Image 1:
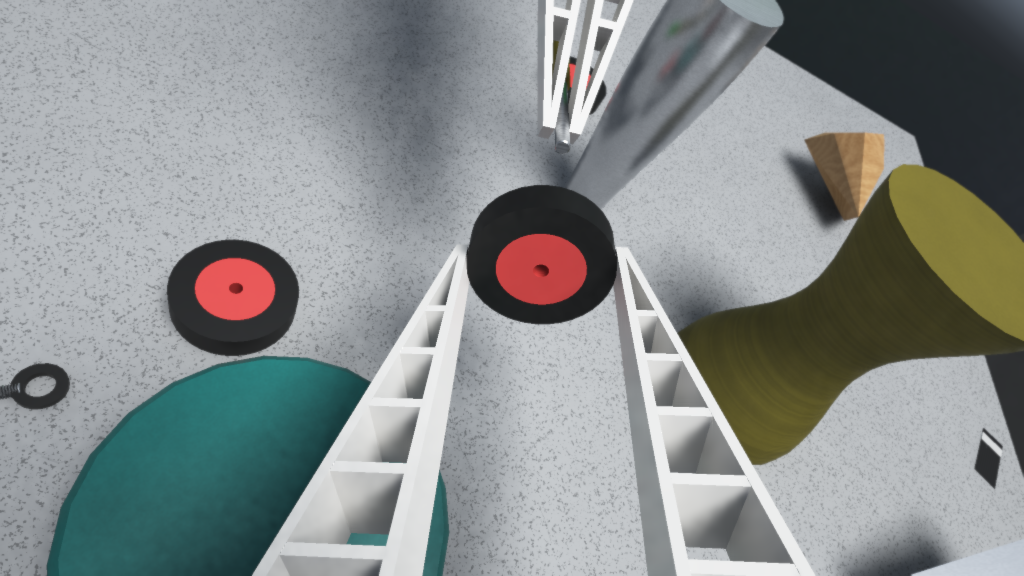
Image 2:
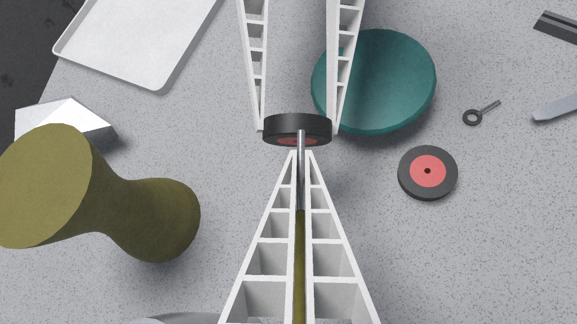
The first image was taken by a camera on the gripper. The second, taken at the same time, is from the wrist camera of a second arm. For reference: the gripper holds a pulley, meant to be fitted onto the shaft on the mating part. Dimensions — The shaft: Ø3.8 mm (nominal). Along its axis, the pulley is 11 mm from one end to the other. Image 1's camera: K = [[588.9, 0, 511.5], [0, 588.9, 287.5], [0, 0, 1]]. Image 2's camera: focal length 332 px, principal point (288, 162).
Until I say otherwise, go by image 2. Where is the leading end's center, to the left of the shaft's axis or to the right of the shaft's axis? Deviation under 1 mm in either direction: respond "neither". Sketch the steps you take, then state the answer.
Leading end at (296, 141), shaft at (301, 130)
Gap along the axis ≈ 0.3 mm
Pushed straight on, it lands at (296, 142)
Its miss has a component of 4.1 px to the left
Scale that way ≈ 1.92 px/mm
Offset = 4.1 / 1.92 = 2.1 mm
Answer: left
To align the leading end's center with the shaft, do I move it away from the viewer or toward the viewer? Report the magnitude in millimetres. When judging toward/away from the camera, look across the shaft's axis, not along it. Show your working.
Image 2: leading end at (296, 141), shaft at (301, 130)
Image 1: leading end at (541, 245), shaft at (562, 147)
Let g be the gap along the axis, d the offset away from image 2's camera, and s the offset to the right in image 2
s ≈ -2.1 mm
In image 2 it looks -6.4 mm out along the axis: 0.97 g - 0.23 d = -6.4
In image 1 it looks 25.9 mm out along the axis: 0.47 g + 0.85 d - 0.25 s = 25.9
Solving: g = 0.4 mm, d = 29.6 mm
Answer: 29.6 mm toward
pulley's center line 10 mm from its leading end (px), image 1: (541, 268)
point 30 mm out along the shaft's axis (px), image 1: (564, 218)
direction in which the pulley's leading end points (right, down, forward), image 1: [0.06, -0.66, 0.75]
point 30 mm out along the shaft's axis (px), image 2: (301, 70)
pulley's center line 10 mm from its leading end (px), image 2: (297, 124)
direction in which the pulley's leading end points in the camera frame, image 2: [-0.02, 0.99, -0.13]
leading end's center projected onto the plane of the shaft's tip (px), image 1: (541, 244)
